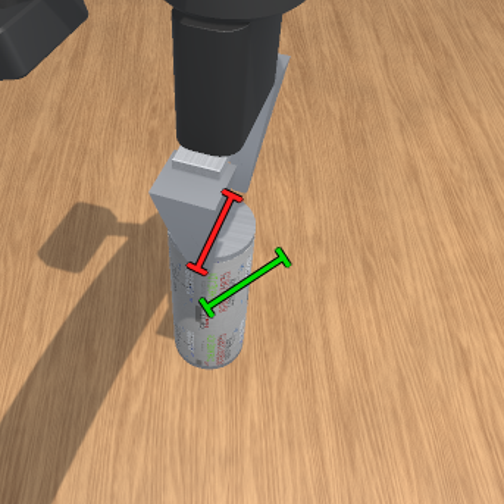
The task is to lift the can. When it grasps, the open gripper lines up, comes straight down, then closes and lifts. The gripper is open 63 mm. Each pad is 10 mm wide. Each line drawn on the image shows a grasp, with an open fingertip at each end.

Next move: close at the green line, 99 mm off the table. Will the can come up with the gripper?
No
